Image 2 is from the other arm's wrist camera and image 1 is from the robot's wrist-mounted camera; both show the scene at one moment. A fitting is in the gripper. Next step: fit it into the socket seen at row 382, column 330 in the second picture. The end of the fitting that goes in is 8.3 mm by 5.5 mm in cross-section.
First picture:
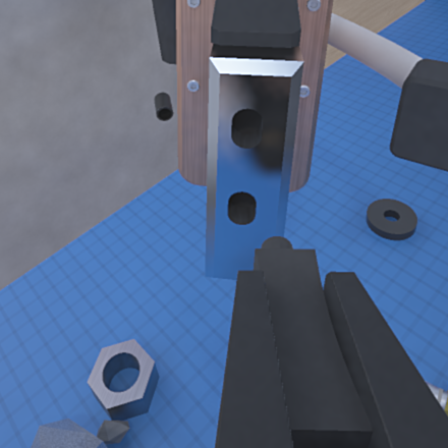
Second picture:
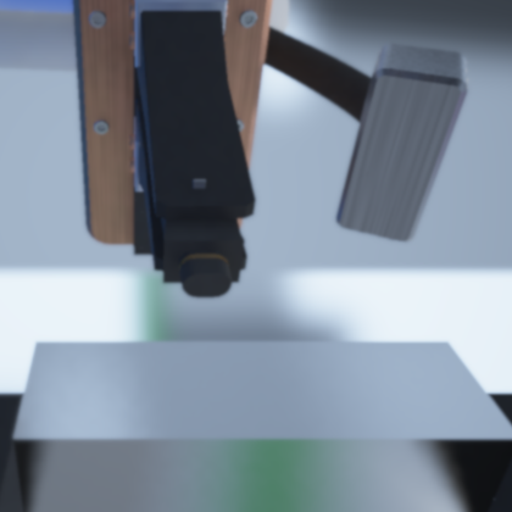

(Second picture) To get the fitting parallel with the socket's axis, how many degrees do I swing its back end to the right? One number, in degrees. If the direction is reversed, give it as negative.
-1
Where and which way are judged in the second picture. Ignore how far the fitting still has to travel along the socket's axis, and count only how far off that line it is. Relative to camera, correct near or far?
Far
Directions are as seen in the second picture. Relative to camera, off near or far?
Near
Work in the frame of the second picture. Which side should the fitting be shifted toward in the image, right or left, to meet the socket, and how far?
Right, 13.2 mm
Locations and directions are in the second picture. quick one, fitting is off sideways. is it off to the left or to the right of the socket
to the left
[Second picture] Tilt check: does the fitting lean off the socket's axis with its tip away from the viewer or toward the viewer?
away
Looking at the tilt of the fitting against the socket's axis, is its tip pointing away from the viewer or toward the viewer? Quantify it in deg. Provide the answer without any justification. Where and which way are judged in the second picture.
away, 7°
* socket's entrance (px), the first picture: x=246, y=129
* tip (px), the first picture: x=275, y=253
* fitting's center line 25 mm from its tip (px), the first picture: x=307, y=400
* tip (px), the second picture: x=207, y=286
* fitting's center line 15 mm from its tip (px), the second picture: x=196, y=230
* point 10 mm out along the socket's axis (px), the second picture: x=310, y=335
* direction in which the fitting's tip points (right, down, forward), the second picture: [0.02, 0.55, -0.84]
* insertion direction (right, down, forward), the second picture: [0.00, 0.45, -0.89]
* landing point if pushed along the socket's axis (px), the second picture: x=220, y=349
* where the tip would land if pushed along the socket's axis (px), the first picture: x=272, y=201
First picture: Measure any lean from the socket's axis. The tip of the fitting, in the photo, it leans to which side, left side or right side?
left
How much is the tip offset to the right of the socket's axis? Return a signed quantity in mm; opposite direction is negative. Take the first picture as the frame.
4.7
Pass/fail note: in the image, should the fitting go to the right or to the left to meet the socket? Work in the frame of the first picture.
To the left
